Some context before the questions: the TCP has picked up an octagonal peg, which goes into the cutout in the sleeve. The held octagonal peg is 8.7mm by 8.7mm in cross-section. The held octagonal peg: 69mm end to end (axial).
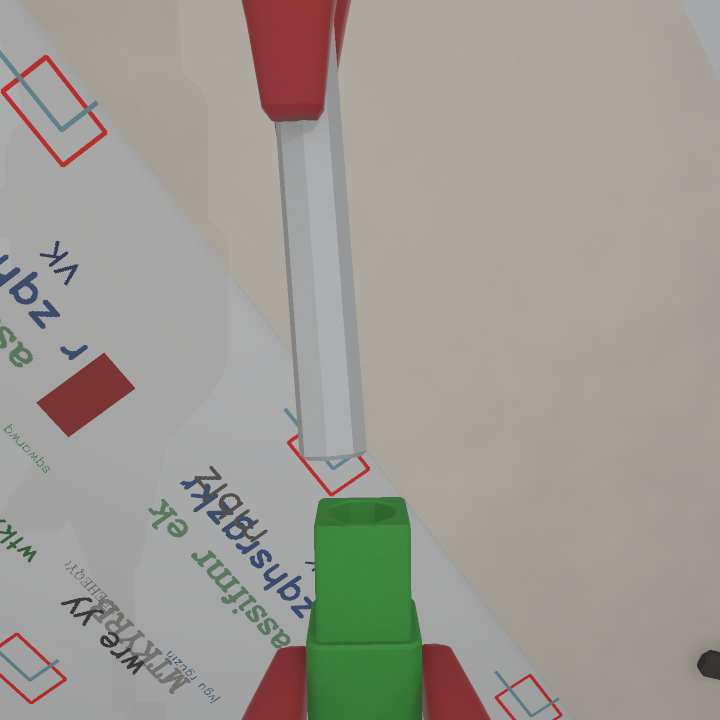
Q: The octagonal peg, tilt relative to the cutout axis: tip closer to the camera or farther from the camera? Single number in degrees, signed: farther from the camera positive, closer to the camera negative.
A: -9
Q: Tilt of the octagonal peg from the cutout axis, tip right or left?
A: right
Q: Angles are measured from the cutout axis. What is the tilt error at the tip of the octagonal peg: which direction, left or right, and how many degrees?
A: Right, 3°
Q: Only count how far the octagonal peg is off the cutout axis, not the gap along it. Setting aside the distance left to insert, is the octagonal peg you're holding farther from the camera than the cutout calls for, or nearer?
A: Nearer
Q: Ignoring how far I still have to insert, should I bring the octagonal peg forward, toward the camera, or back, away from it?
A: I should bring it back.
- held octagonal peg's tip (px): (333, 457)
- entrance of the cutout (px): (361, 510)
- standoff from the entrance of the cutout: 10 mm
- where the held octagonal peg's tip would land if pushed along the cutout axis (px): (334, 530)
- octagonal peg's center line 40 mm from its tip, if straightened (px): (327, 161)
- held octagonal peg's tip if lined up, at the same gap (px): (360, 443)
